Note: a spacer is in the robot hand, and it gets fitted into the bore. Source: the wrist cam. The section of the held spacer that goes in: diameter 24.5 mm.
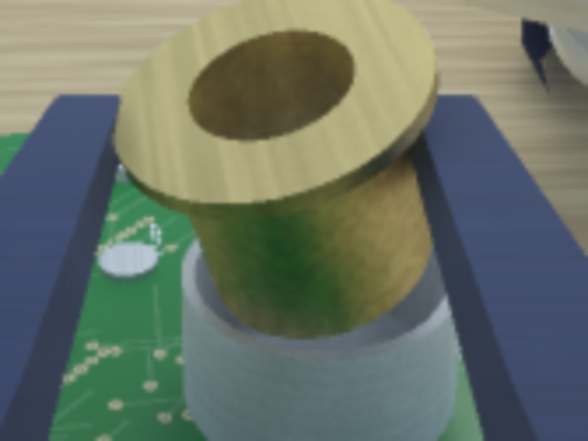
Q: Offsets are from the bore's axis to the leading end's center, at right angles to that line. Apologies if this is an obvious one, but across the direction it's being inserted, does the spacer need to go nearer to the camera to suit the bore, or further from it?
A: further
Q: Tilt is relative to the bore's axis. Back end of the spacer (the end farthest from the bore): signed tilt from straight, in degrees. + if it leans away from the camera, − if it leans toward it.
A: -14°
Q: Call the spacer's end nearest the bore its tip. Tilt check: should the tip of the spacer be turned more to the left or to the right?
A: left
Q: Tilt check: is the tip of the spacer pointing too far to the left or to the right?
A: right
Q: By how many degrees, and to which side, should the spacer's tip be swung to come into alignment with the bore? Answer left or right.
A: 13 degrees, left
